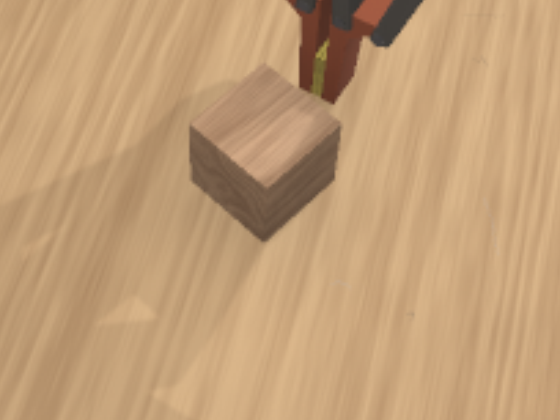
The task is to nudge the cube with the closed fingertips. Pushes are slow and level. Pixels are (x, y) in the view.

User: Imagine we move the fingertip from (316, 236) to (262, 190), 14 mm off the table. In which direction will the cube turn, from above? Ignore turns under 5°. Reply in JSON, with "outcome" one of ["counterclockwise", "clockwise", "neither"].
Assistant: {"outcome": "clockwise"}
